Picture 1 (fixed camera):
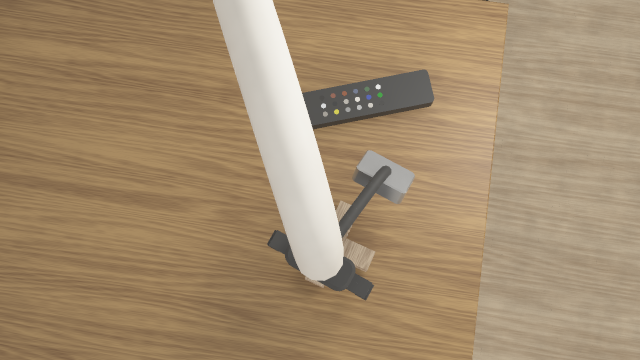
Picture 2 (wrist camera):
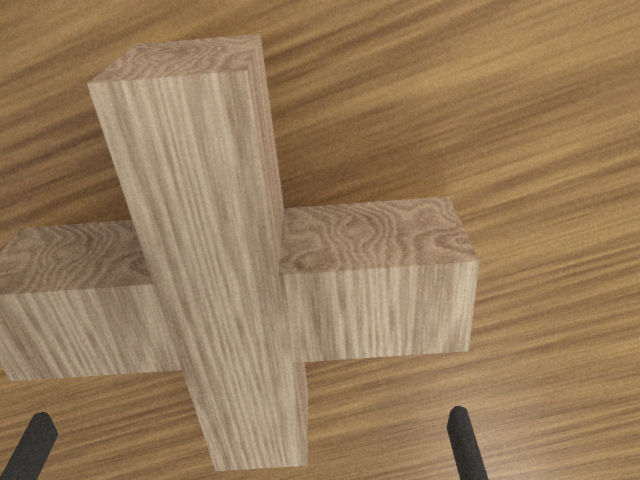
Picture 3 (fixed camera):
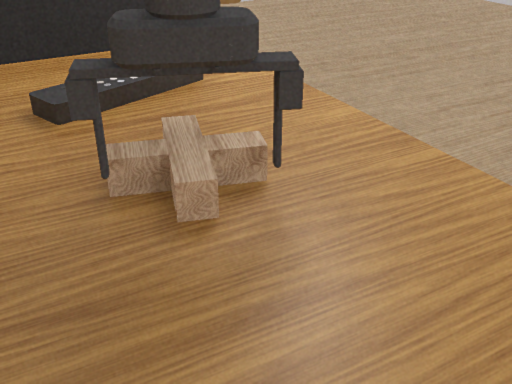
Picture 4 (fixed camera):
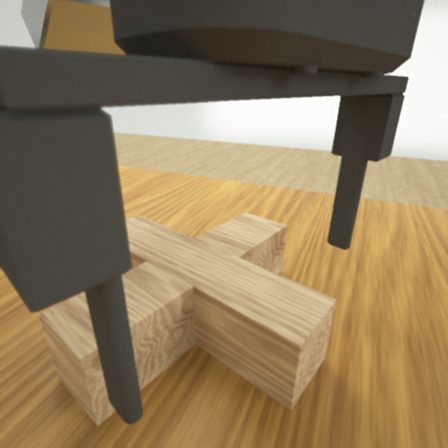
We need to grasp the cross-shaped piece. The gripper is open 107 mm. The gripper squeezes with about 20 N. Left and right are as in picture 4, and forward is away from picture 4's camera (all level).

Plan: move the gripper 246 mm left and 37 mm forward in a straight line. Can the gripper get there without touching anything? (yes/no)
no
